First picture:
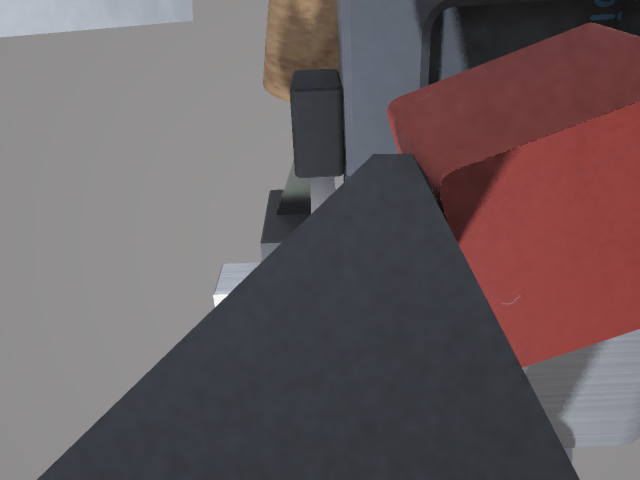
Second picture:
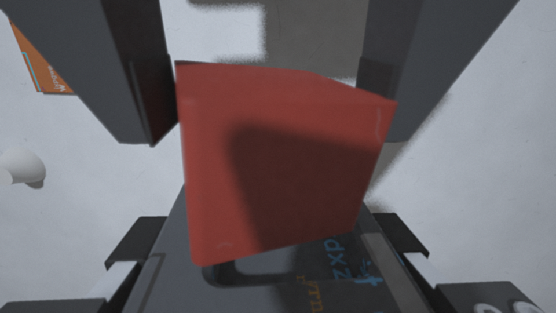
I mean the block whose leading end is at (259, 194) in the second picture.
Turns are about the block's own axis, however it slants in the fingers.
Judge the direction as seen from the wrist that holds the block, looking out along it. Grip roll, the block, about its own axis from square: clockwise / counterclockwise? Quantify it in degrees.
19.2° counterclockwise

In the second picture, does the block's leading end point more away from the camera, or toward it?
Away

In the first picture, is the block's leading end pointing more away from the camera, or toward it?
Away

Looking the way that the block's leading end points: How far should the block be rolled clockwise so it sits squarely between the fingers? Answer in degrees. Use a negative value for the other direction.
19.2

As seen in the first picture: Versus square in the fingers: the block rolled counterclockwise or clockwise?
Counterclockwise

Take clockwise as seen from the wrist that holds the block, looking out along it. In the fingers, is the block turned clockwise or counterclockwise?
Counterclockwise
